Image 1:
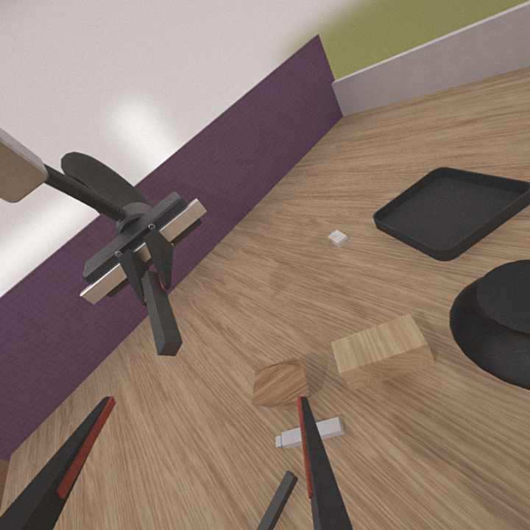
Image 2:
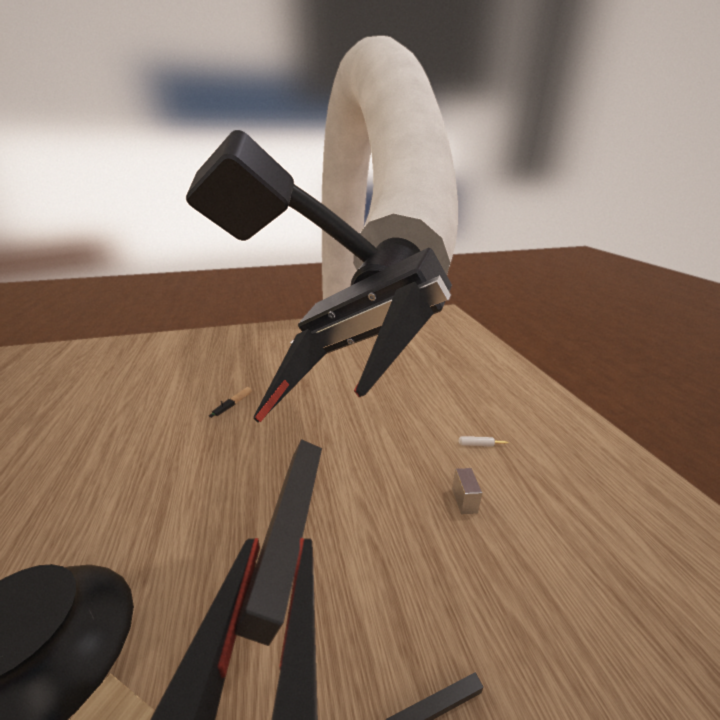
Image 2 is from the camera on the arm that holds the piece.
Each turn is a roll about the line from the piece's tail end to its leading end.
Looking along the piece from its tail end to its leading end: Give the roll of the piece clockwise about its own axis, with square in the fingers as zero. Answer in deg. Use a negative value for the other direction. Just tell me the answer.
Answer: 26
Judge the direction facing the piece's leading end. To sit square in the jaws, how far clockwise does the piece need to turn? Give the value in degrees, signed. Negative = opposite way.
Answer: 26
